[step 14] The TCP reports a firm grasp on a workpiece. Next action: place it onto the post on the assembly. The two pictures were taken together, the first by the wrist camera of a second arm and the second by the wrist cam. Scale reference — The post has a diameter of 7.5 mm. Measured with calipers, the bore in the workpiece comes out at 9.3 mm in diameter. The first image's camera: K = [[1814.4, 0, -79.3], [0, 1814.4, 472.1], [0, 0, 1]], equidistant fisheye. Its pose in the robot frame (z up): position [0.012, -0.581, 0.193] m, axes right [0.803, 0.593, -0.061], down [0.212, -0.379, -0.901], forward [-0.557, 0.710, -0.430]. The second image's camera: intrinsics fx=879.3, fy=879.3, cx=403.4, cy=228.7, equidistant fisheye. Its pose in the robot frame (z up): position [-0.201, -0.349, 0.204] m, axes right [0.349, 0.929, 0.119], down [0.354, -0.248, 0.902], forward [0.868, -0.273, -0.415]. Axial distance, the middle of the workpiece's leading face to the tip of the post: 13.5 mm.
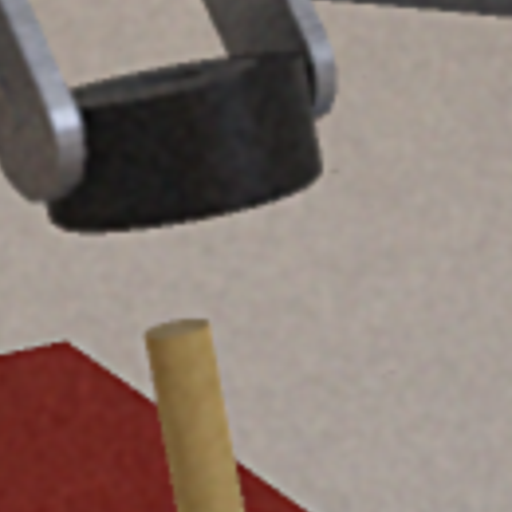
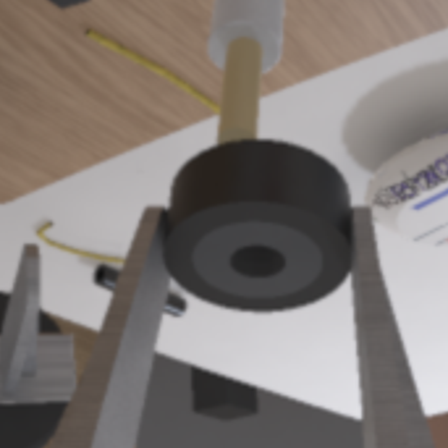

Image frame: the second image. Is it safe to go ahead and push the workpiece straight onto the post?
No. Move the workpiece 4.8 mm left and 0.9 mm away from the camera. Then guide it straight on.
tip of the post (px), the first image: (176, 328)
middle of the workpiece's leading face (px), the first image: (187, 199)
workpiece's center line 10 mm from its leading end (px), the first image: (169, 112)
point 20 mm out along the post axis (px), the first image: (141, 153)
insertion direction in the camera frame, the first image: [0.22, 0.94, 0.28]
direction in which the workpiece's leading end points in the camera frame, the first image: [0.22, 0.94, 0.28]
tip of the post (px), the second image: (236, 141)
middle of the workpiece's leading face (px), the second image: (260, 197)
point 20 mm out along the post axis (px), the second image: (230, 228)
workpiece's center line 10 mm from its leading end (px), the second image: (258, 243)
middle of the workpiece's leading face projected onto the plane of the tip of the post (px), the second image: (263, 139)
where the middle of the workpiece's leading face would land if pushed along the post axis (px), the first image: (209, 316)

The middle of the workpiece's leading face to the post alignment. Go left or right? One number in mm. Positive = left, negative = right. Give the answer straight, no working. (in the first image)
3.9

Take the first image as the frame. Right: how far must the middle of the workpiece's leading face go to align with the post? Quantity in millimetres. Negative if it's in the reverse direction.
-3.9
